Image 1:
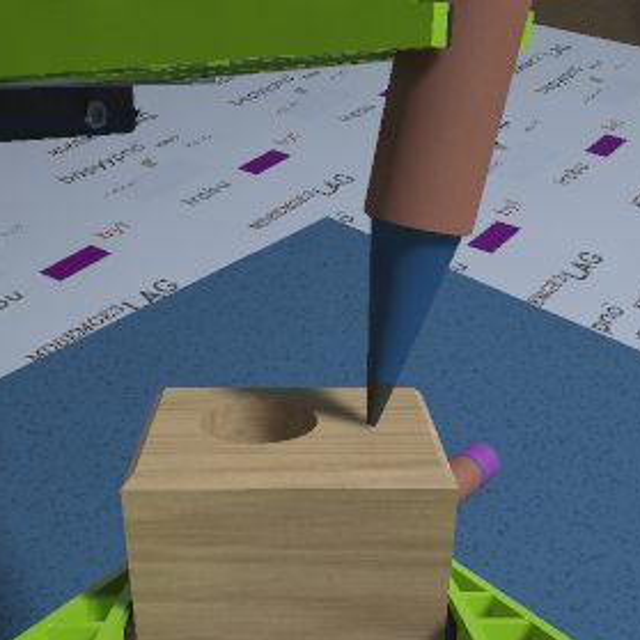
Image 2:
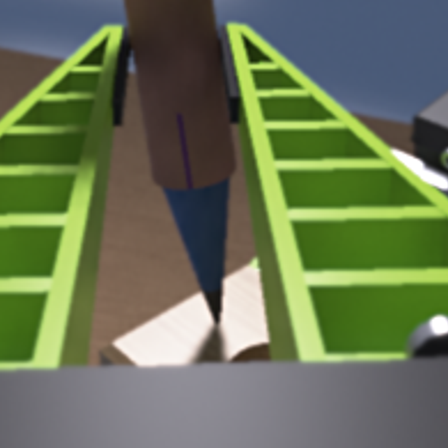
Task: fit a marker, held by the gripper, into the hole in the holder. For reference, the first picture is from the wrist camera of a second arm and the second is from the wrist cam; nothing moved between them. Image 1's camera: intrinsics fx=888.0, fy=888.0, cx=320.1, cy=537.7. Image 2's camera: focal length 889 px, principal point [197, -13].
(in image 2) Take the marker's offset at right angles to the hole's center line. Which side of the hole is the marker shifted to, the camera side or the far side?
The far side, 13 mm.
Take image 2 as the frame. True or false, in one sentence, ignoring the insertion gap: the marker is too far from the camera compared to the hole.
True, it is too far from the camera.
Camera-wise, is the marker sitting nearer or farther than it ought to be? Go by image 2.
farther
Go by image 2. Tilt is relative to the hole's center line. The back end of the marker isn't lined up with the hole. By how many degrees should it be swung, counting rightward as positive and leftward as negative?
+8°
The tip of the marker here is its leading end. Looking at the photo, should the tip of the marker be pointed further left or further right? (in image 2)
It should be pointed further left.
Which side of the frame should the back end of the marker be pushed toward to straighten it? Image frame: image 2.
Right
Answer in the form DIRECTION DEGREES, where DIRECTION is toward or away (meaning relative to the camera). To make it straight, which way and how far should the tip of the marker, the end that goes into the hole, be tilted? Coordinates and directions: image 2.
away 6
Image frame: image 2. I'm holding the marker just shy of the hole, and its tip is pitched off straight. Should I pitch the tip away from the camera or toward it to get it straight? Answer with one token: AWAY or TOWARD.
AWAY
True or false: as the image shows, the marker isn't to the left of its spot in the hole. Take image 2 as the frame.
False
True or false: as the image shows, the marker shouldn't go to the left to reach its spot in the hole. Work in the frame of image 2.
True
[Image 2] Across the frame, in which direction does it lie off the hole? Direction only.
left
